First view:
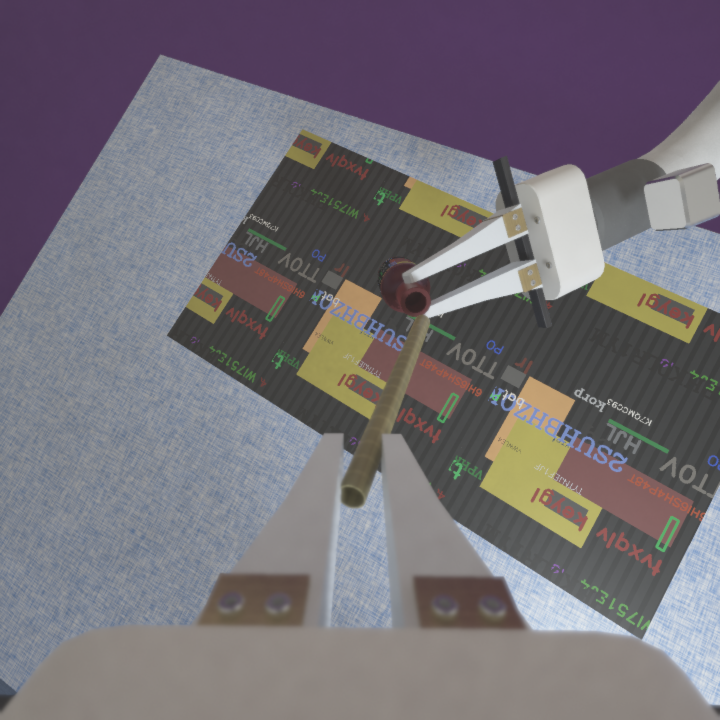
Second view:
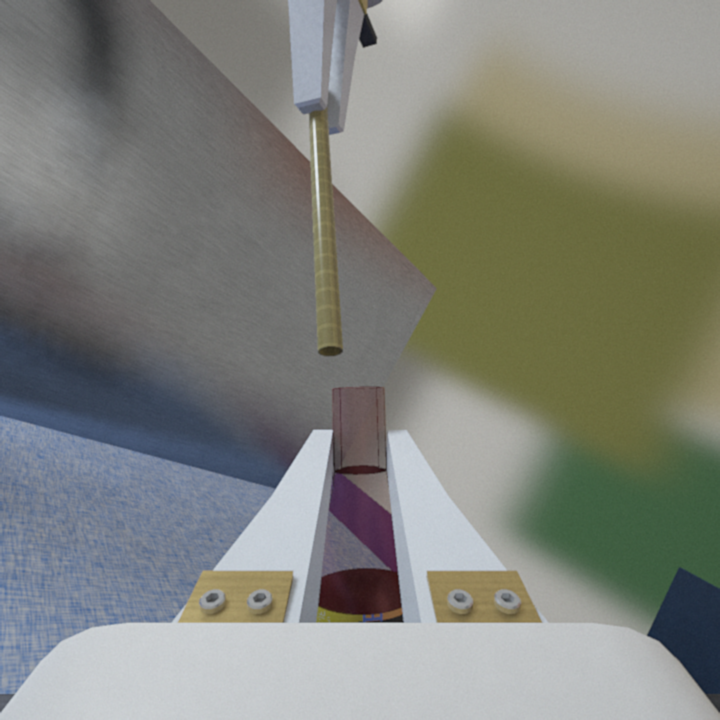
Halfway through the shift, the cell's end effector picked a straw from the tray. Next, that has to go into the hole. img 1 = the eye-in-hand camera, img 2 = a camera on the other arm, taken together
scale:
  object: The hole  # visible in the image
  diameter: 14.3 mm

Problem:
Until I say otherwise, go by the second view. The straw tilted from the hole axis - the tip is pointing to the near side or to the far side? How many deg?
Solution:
near side, 18 degrees
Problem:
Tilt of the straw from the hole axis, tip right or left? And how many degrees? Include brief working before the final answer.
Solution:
Tip at (330, 351)
50 mm back along its center line: (325, 248)
If it were straight, that would be at (328, 227)
The difference has a component of 4.7 px left
At about 2.39 px/mm, that's 4.7 / 2.39 = 2.0 mm
Its rear end leans asin(2.0 / 50) = 2° that way, so its tip points right
=> right, 2 degrees
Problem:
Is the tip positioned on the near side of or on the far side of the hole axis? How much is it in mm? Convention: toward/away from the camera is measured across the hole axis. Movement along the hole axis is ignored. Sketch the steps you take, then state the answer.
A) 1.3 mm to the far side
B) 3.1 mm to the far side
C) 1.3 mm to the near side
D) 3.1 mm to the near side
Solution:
The second view: tip at (330, 351), hole at (358, 387)
The first view: tip at (422, 321), hole at (415, 302)
Let g be the gap along the axis, d the offset away from the second view's camera, and s the offset to the right in the second view
s ≈ -10.4 mm
In the second view it looks 14.5 mm out along the axis: 1.0 g - 0.04 d = 14.5
In the first view it looks -3.9 mm across the axis (right is positive): -0.97 d + 0.25 s = -3.9
Solving: g = 14.6 mm, d = 1.3 mm
=> A
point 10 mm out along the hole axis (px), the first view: (417, 305)
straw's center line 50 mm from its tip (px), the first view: (409, 354)
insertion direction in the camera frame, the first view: [0.00, -0.30, 0.95]
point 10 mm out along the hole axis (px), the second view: (357, 361)
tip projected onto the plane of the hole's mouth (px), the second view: (331, 388)
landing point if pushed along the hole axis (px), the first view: (419, 317)
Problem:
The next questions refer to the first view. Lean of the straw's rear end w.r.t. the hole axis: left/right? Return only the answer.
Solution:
left
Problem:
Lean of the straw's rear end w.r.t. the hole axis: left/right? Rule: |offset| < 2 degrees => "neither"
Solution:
left
